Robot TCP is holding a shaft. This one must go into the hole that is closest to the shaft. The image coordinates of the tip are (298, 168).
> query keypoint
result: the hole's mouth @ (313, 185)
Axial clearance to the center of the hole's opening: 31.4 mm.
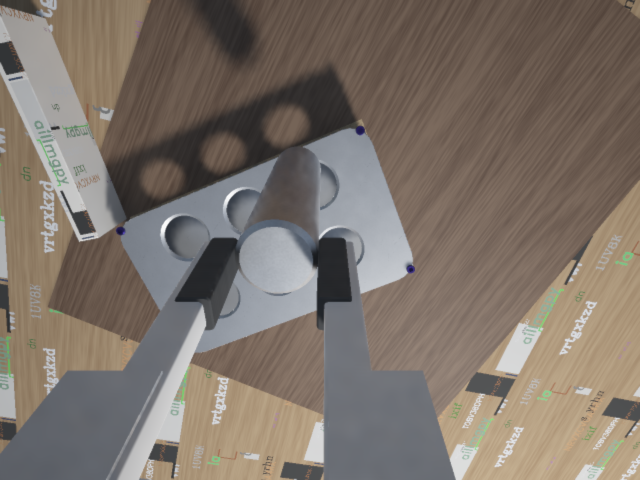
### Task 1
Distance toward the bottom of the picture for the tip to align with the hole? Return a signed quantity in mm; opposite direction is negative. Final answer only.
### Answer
+15.0

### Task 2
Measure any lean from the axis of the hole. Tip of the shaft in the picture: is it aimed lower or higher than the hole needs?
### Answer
higher

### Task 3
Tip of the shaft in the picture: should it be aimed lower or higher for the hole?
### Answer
lower

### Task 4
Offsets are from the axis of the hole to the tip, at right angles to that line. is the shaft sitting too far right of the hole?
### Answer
no

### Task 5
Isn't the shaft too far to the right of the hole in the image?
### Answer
No

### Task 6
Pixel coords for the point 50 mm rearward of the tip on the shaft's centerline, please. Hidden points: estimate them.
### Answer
(292, 191)

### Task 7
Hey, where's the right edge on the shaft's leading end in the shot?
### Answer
(317, 168)

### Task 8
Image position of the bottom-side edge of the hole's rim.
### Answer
(313, 208)

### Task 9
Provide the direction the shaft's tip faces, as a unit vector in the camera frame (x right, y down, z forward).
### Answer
[0.00, -0.44, 0.90]

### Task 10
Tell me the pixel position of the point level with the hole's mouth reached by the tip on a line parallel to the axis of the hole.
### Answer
(301, 165)
